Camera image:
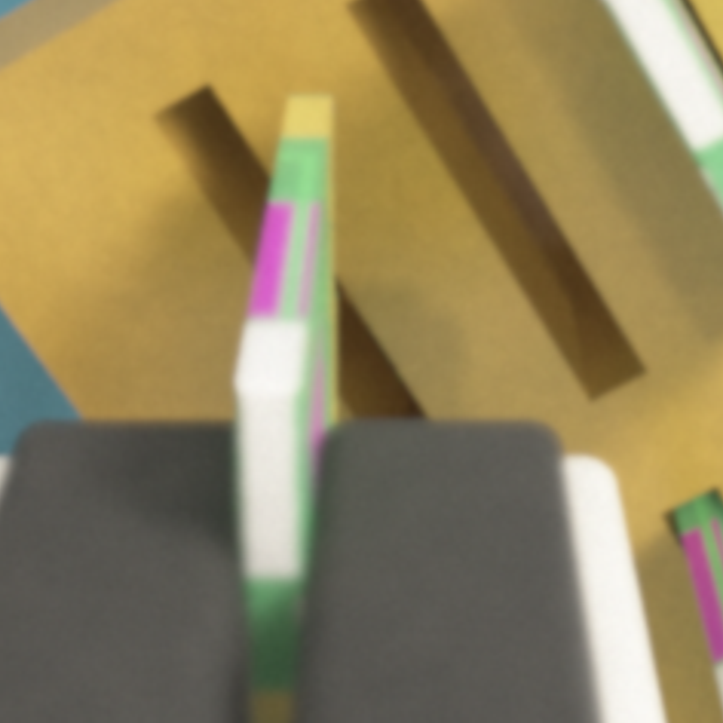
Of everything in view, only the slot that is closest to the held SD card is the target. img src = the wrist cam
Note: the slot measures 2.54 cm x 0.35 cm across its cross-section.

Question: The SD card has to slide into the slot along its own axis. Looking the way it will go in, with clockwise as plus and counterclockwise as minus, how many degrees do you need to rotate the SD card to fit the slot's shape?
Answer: -31°
